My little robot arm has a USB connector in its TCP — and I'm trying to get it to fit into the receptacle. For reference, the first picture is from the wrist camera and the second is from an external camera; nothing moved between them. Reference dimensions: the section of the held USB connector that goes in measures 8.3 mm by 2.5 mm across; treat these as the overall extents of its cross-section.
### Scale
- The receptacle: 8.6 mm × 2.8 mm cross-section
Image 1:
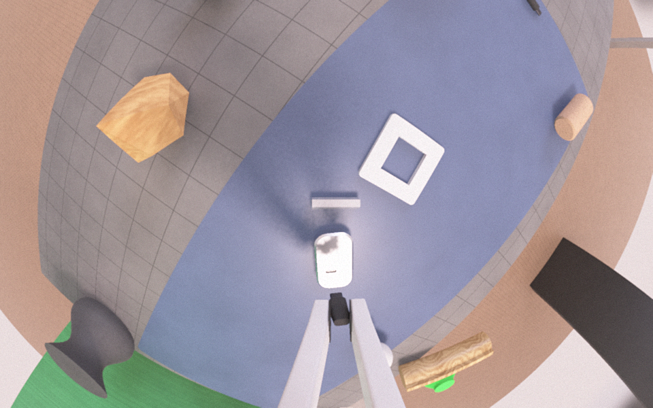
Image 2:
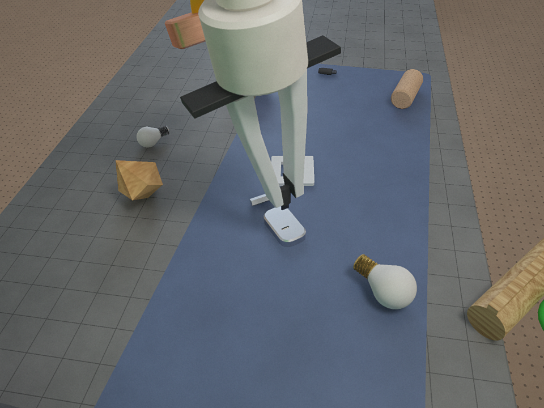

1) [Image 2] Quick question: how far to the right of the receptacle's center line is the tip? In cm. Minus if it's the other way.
0.00
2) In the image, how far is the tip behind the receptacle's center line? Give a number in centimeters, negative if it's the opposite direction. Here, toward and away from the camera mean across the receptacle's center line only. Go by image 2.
0.00
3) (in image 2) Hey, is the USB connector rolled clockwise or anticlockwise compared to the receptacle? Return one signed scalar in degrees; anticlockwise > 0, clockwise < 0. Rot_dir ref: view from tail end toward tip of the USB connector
0
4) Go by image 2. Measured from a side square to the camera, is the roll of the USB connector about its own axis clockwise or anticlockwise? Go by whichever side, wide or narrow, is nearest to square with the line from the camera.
Anticlockwise
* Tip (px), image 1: x=335, y=293
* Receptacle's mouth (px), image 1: x=331, y=271
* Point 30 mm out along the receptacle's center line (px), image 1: x=336, y=297
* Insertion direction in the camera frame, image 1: [-0.10, -0.33, 0.94]
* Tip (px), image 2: x=284, y=208
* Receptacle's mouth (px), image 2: x=285, y=227
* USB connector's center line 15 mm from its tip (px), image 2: x=284, y=196
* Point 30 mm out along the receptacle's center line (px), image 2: x=284, y=206
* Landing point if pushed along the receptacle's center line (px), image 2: x=285, y=227
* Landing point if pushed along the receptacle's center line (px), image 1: x=331, y=271
